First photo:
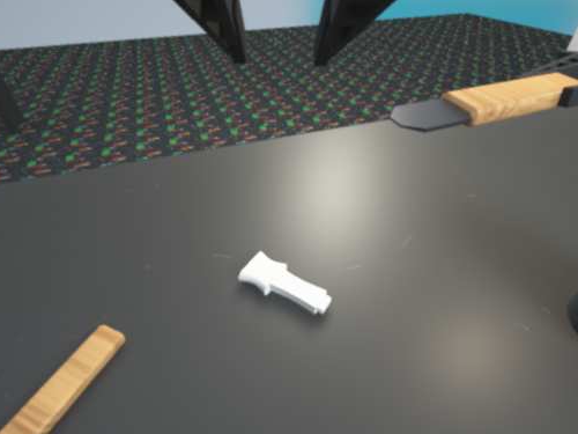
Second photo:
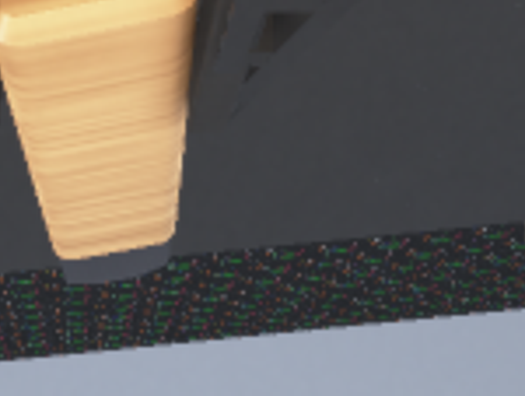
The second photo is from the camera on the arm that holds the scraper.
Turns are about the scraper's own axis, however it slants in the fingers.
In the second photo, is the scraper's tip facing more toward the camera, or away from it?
away
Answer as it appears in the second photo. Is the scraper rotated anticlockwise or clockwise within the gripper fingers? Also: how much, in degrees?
anticlockwise, 11 degrees
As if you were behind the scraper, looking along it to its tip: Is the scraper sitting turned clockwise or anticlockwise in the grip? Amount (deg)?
anticlockwise, 11 degrees
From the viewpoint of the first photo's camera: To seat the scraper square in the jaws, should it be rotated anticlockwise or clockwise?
anticlockwise
